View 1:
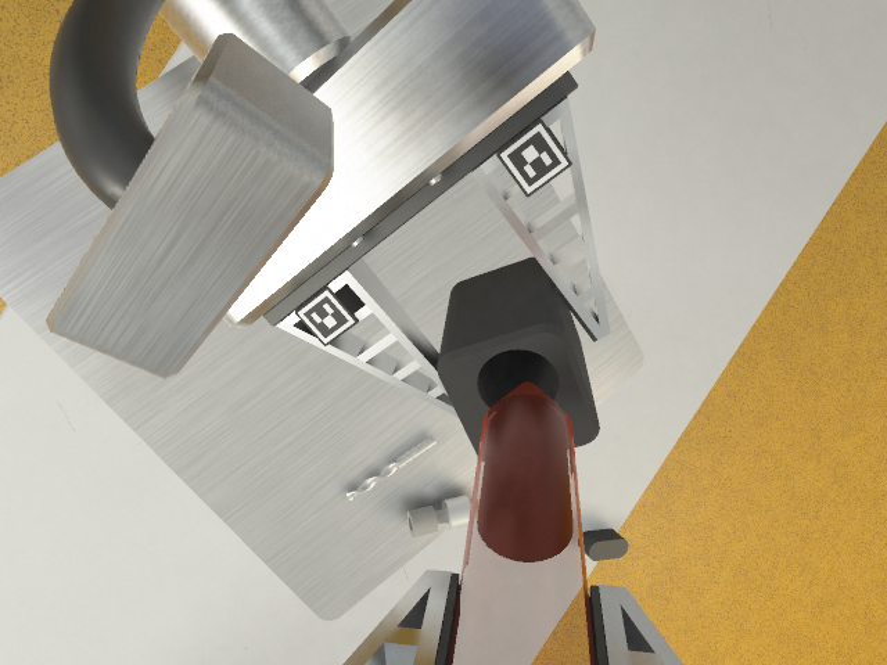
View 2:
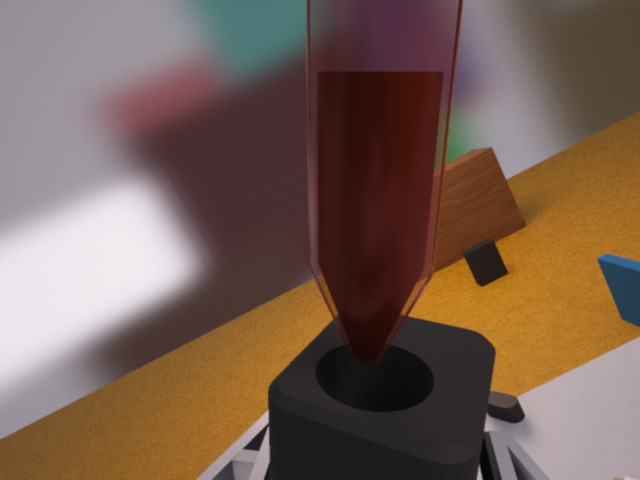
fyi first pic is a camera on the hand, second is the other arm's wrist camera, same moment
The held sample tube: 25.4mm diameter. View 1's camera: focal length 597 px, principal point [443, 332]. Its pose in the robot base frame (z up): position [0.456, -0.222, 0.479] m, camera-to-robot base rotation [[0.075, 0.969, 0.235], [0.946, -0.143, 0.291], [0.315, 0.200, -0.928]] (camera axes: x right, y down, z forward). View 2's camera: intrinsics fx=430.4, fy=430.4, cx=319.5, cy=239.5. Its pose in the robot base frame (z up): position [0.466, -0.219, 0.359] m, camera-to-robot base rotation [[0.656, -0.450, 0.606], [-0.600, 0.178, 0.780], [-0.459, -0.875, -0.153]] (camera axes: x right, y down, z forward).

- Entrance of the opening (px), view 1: [517, 384]
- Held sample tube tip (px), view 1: [527, 390]
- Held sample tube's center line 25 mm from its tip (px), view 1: [526, 436]
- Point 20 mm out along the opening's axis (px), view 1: [519, 423]
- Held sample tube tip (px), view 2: [365, 356]
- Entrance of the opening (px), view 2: [373, 372]
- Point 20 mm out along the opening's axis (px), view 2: [378, 288]
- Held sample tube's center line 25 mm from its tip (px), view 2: [370, 255]
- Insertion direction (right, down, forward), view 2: [-0.01, 0.96, 0.29]
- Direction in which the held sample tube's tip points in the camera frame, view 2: [0.00, 0.93, 0.37]
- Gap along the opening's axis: 2.1 mm
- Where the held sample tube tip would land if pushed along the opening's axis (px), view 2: [365, 364]
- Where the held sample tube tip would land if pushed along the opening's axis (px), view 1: [527, 386]
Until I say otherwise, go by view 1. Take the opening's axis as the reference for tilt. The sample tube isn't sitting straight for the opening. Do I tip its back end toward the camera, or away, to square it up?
Away
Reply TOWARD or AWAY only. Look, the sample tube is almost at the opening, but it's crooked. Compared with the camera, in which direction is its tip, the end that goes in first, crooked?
AWAY
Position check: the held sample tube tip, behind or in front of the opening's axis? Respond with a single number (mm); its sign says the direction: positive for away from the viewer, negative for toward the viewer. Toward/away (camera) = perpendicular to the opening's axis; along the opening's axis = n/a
1.1
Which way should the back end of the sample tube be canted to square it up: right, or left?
It should be canted right.
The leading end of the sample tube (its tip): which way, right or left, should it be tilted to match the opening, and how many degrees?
Left, 3°
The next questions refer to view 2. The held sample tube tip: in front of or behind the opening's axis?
Behind
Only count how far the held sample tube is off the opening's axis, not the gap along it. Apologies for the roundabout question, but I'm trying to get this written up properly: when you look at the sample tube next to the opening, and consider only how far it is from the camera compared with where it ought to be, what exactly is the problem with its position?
It's too far from the camera
